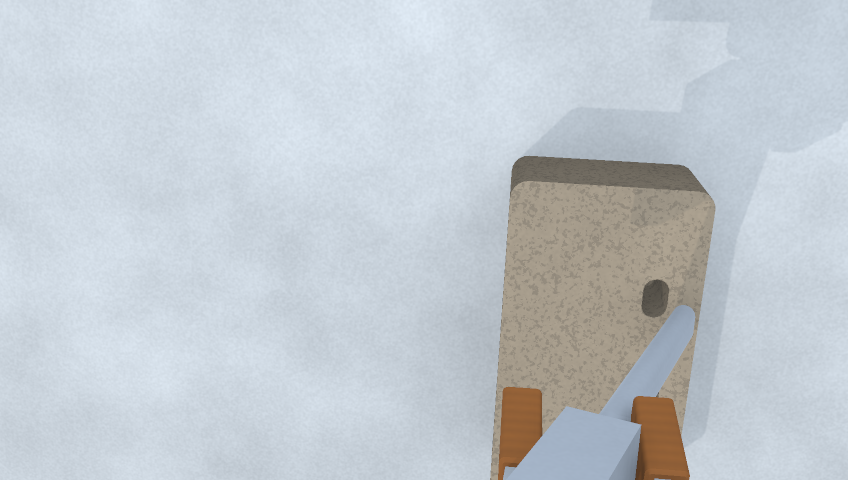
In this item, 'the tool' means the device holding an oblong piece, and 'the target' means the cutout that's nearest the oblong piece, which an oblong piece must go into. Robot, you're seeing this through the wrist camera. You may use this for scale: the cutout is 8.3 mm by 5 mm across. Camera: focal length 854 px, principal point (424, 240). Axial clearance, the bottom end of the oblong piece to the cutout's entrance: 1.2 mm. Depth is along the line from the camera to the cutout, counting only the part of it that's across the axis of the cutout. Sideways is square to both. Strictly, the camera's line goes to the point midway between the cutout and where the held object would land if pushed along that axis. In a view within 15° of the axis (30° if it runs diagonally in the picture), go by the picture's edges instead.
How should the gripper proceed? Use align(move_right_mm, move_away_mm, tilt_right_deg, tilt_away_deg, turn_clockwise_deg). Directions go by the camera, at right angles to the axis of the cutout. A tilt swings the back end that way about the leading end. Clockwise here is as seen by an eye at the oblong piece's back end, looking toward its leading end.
align(-3.4, -6.4, 17, 13, 1)
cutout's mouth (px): (655, 298)
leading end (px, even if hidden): (683, 322)
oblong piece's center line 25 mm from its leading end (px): (655, 365)
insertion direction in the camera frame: [0.11, -0.31, 0.94]
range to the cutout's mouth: 18.0 cm
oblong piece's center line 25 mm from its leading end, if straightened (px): (708, 380)
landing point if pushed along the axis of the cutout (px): (682, 319)
